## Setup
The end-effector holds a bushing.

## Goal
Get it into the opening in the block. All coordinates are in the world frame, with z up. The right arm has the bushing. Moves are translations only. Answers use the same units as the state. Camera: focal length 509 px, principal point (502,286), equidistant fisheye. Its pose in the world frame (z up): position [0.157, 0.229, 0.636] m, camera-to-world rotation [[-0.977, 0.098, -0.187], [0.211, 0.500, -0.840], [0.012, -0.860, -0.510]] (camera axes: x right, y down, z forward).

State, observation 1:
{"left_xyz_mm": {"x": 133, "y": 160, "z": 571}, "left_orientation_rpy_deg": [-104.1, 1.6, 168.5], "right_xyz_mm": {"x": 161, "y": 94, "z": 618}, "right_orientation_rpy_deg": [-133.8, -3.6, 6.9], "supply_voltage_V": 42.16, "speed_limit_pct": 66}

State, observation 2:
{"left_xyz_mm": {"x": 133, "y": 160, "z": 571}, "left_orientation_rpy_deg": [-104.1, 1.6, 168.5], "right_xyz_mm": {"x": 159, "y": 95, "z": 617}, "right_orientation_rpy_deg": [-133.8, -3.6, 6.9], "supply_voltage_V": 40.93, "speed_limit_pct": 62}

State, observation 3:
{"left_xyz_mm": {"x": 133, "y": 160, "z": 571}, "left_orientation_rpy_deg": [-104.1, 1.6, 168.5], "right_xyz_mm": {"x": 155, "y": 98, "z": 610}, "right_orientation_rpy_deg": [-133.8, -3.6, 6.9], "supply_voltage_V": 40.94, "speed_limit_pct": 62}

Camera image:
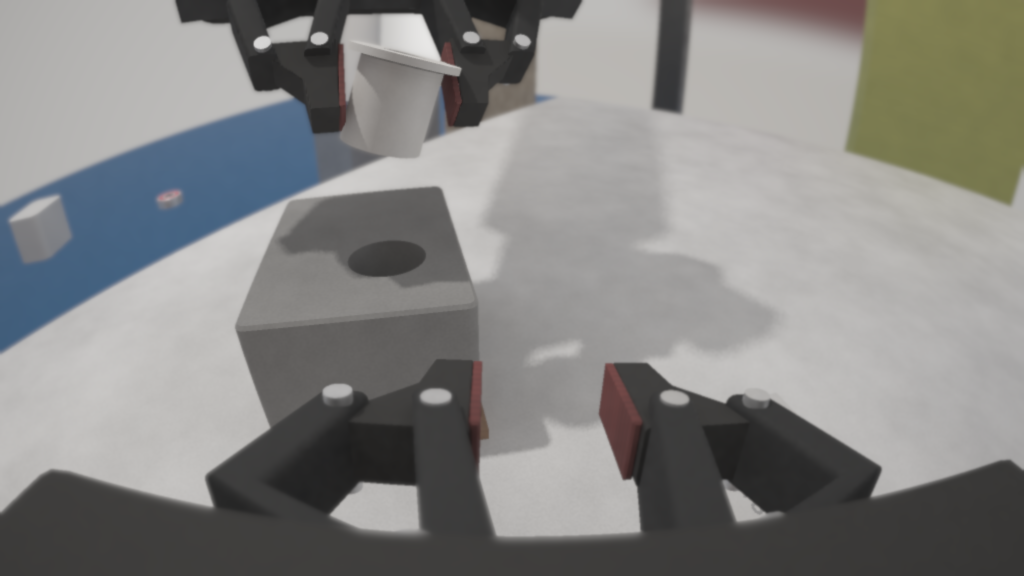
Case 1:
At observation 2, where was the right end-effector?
{"x": 159, "y": 95, "z": 617}
